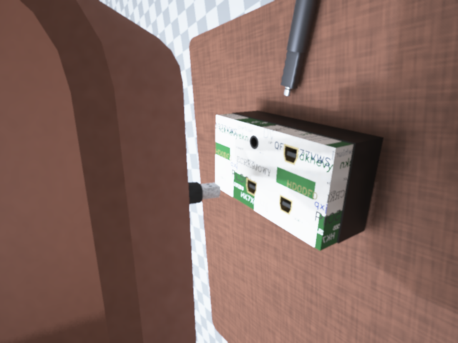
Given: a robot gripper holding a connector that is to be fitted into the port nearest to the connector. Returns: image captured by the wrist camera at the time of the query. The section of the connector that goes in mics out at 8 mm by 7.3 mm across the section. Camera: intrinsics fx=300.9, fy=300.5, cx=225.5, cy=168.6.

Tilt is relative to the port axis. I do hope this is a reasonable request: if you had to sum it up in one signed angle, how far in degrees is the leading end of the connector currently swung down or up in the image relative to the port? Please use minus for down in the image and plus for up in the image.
-7.2°
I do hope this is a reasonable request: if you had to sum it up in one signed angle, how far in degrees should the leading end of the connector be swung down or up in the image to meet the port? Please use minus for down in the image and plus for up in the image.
+7.2°
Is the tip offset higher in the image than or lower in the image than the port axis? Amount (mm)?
Higher, 3.4 mm
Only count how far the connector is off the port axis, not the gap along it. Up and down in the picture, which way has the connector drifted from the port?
Up
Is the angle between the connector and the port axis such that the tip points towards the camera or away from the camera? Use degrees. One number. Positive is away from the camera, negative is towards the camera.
-5.7
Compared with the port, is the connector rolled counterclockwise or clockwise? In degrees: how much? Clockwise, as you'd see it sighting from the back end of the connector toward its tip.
Can't tell exactly from this view: probably between 22.0° clockwise and 10.0° counterclockwise. I'd look again from closer, or from another side.
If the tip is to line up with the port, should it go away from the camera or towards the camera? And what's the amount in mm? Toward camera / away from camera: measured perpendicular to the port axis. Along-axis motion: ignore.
Towards, 1.1 mm
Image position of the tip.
[217, 190]
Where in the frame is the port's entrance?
[251, 187]
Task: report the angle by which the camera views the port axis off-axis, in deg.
53.4°
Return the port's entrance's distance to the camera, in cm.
19.5 cm
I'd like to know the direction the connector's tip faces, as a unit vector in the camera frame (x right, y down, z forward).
[0.90, -0.07, 0.44]
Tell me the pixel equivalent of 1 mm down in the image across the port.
1.6
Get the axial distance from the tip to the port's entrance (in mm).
24.4 mm
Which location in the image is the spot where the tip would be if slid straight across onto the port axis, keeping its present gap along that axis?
[219, 195]
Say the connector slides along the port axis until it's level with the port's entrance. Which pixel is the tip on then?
[249, 182]
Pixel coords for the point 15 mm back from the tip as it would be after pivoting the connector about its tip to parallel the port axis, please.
[195, 195]
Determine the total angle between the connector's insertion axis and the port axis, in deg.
9.2°
